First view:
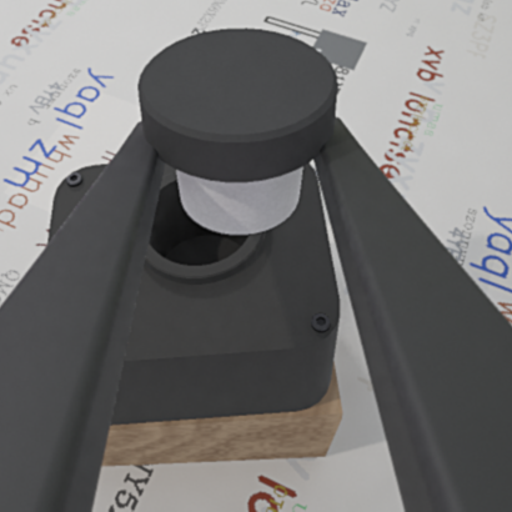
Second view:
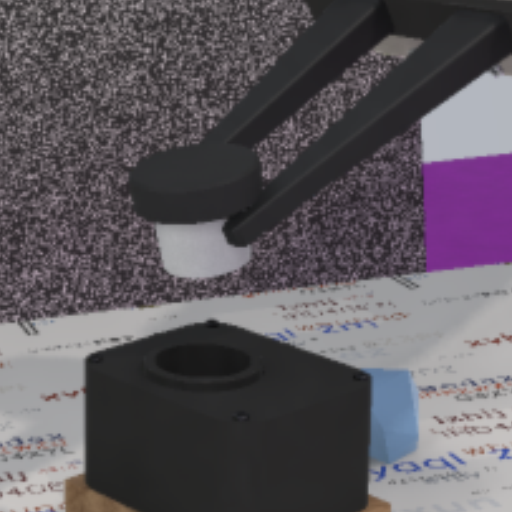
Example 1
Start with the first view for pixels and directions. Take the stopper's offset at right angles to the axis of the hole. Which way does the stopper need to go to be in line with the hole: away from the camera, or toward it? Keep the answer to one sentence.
It needs to go away from the camera.
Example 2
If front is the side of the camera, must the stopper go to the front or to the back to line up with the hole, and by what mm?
To the back, 12 mm.
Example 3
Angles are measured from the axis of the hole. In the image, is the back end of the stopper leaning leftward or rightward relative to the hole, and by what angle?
Rightward, 2°
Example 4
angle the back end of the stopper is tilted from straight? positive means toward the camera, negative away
-10°
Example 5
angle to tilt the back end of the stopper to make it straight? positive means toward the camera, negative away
+10°
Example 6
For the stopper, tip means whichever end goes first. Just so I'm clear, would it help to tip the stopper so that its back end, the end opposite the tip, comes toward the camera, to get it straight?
Yes
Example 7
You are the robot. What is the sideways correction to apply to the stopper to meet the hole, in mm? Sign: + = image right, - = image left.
-11 mm
